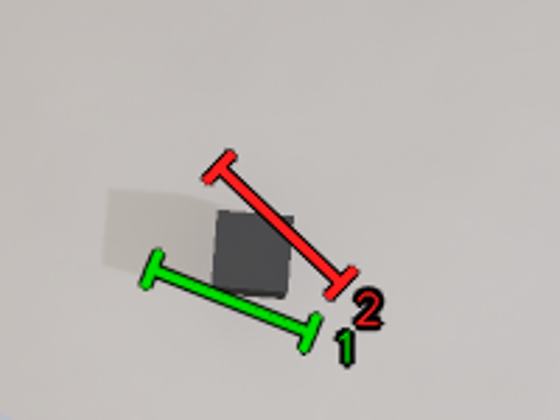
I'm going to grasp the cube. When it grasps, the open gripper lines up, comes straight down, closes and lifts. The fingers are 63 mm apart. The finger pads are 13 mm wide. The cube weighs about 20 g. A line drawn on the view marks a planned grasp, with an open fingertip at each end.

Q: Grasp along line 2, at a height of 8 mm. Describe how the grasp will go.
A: It slips out as the fingers close.
